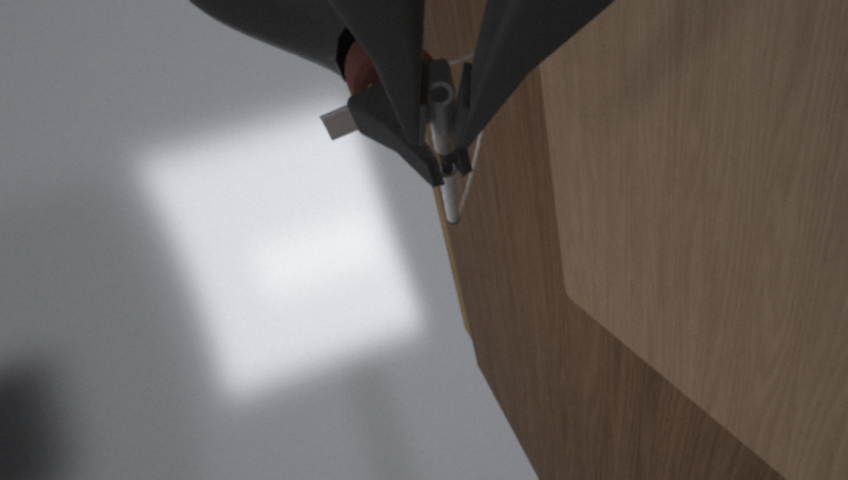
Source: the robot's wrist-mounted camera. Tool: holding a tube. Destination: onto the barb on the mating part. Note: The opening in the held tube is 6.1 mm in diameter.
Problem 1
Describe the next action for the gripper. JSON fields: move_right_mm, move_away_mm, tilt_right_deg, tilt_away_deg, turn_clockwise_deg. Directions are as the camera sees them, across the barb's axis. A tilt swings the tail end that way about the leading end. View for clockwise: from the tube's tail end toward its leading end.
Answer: {"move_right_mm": -0.1, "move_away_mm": 0.2, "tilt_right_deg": -1, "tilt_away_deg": 0, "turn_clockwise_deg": 0}
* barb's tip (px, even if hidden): [445, 150]
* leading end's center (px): [444, 145]
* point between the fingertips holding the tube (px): [439, 127]
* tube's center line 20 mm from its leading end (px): [442, 122]
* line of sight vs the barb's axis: 24°
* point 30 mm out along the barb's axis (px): [441, 117]
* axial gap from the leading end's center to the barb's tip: 5.9 mm
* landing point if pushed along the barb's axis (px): [445, 150]
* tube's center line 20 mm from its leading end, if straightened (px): [441, 122]
